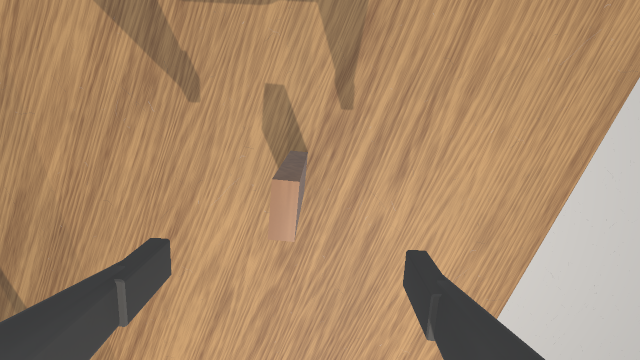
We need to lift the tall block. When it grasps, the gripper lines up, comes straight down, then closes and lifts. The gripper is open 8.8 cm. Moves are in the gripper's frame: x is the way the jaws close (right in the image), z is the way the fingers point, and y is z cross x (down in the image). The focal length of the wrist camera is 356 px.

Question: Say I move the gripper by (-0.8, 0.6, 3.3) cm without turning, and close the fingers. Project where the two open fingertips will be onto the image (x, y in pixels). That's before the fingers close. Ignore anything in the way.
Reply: (184, 237) and (370, 246)

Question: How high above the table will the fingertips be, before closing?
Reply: 10.3 cm

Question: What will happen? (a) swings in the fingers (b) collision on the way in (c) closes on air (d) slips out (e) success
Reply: c

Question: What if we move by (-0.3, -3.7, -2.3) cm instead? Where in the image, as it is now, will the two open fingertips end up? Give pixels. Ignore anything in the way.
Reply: (124, 171) and (424, 185)

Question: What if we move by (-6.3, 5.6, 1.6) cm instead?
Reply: (53, 350) and (246, 358)

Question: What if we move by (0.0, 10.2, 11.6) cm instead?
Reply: (240, 317) and (356, 322)

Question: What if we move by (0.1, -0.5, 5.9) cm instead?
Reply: (217, 201) and (381, 209)
